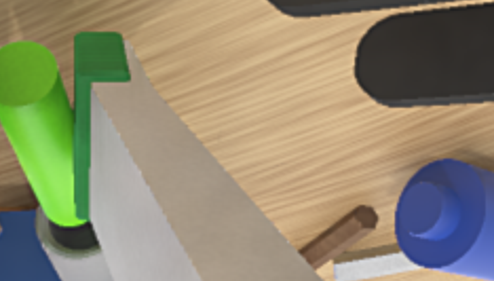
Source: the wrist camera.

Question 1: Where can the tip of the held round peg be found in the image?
(71, 198)

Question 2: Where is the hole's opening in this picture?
(79, 218)

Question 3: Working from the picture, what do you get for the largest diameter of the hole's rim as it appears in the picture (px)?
65

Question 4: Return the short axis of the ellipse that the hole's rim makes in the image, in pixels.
58

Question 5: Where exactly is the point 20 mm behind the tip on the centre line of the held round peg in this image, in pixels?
(53, 155)

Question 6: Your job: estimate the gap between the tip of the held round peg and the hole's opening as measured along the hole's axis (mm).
4.9

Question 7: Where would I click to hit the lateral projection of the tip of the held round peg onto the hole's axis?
(75, 209)

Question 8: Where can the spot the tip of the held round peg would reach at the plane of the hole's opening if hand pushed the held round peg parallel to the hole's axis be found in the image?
(75, 207)

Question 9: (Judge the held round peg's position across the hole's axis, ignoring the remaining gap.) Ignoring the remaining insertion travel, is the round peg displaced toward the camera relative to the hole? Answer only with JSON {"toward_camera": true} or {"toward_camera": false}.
{"toward_camera": false}

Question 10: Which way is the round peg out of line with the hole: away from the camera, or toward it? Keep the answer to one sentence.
It is out of line away from the camera.

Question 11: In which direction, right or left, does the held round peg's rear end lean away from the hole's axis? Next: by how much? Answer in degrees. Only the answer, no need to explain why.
0 degrees

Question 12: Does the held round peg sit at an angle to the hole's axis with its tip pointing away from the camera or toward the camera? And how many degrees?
0 degrees

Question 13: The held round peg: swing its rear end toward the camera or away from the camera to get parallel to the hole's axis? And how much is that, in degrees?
0 degrees
